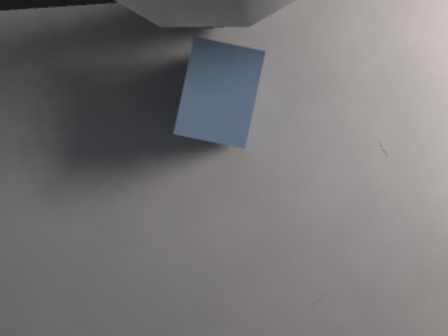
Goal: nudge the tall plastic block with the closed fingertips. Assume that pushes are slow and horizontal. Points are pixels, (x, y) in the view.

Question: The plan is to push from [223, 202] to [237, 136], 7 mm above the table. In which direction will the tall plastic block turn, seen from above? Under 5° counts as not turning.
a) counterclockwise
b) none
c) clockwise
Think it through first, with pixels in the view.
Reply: In the view, it goes mostly up.
The center of mass is at [219, 95].
The push's line passes right of the center of mass.
Pushing up, right of the center of mass, turns it counterclockwise.
Answer: a
